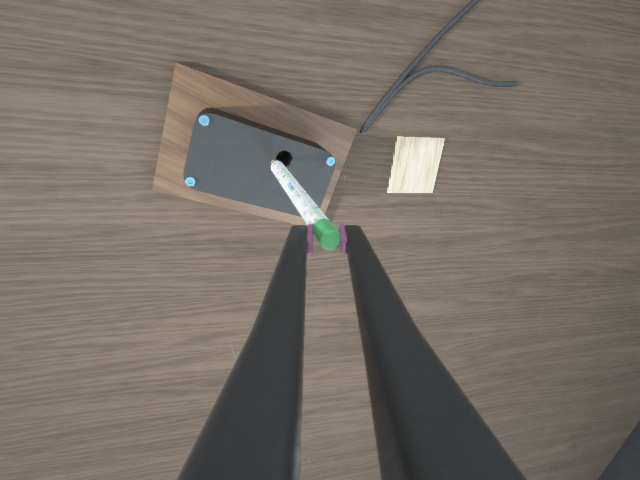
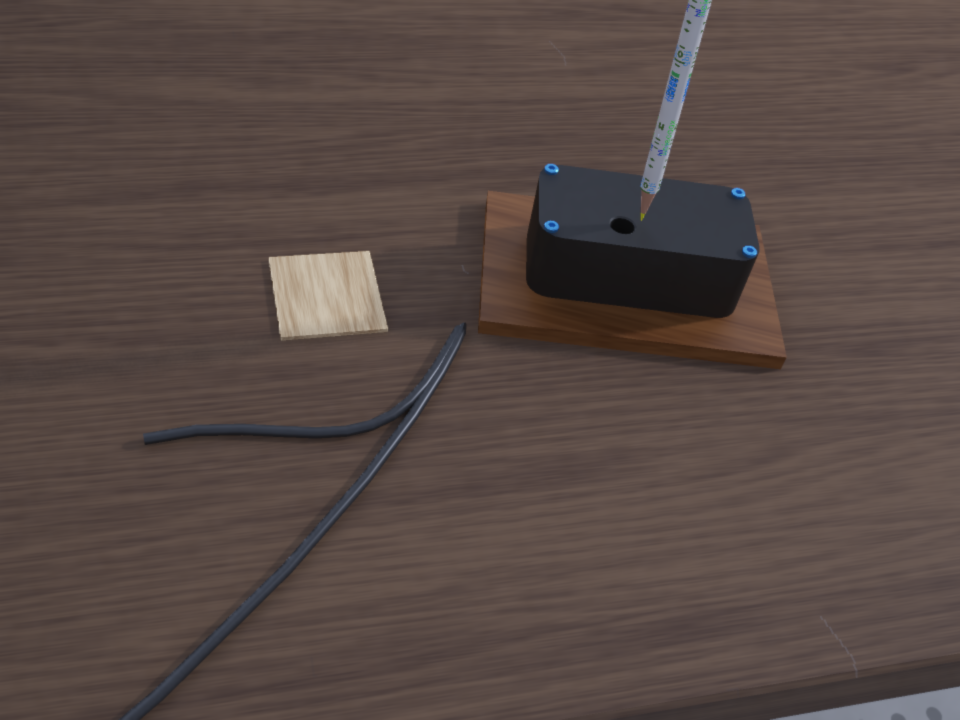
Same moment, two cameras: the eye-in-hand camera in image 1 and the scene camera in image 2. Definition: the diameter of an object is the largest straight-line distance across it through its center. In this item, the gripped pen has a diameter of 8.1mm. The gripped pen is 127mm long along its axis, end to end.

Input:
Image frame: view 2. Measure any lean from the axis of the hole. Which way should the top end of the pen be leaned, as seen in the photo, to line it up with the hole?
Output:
Right
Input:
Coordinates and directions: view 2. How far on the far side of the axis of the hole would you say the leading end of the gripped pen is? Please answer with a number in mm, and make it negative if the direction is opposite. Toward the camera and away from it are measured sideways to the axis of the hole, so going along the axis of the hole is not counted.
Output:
+4.9
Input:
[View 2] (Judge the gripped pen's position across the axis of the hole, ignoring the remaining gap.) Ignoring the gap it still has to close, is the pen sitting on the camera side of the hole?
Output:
No
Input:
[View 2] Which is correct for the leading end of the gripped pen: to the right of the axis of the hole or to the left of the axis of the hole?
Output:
right
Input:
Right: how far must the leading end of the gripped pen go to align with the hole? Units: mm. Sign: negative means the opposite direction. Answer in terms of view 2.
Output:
-7.0
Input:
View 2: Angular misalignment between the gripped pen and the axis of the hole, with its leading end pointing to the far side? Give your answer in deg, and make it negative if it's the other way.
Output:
+1
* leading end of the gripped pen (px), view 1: (272, 160)
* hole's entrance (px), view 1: (284, 159)
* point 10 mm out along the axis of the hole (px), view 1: (287, 162)
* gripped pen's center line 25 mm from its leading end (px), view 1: (279, 169)
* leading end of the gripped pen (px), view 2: (641, 219)
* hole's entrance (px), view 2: (622, 225)
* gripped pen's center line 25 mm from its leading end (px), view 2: (653, 174)
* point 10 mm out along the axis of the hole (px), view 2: (627, 207)
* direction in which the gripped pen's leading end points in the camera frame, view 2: [-0.09, 0.66, 0.74]
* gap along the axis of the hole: 1.7 mm
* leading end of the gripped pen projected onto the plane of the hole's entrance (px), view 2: (640, 222)
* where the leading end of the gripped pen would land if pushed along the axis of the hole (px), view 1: (272, 159)
